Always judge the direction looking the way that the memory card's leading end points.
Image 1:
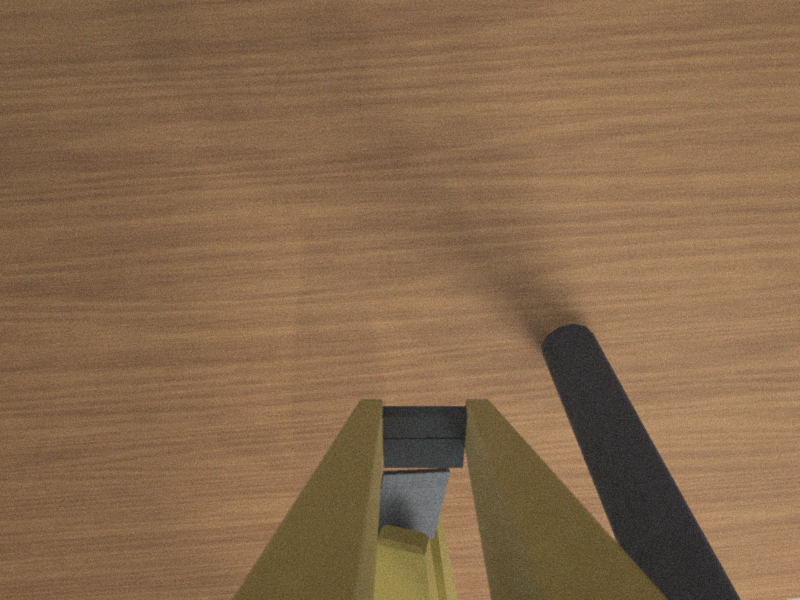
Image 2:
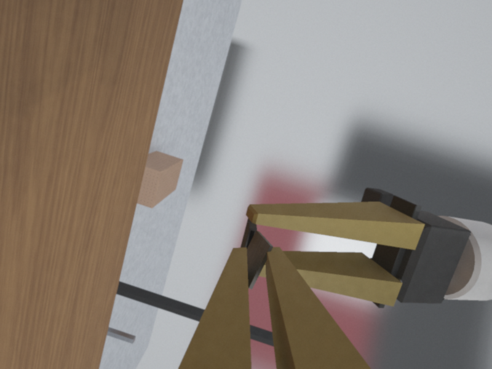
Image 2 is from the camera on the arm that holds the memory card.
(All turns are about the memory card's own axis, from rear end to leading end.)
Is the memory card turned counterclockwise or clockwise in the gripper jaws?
clockwise

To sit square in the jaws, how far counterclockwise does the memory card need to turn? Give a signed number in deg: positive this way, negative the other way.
+28

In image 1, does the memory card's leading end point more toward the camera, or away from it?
toward
